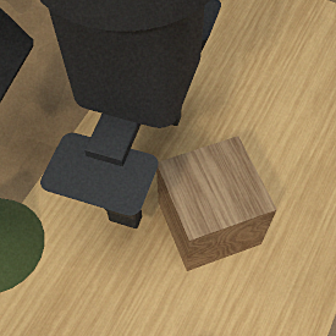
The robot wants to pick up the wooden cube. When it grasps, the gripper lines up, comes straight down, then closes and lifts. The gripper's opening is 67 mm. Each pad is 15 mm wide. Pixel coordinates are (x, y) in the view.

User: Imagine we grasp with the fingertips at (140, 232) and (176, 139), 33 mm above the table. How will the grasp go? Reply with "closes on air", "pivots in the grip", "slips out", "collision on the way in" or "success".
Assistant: slips out
